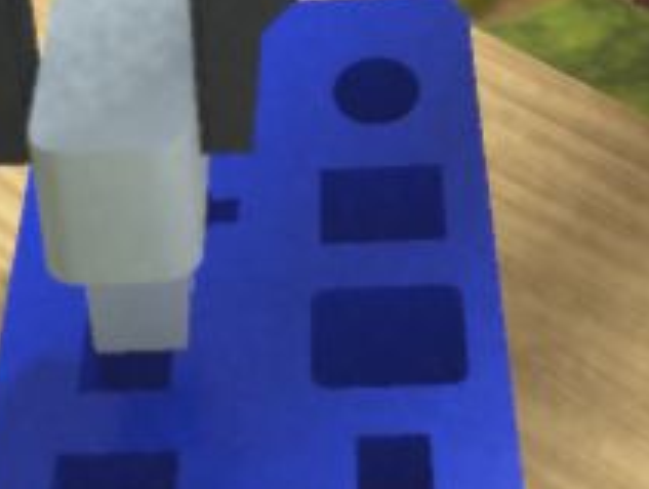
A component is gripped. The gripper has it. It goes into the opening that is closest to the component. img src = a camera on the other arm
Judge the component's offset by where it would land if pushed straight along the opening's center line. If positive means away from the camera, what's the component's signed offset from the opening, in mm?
-4.5 mm
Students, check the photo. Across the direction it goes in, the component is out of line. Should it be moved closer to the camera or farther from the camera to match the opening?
Farther
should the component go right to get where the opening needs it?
no
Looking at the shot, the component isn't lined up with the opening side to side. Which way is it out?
Right
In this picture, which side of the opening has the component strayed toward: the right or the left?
It has strayed toward the right.
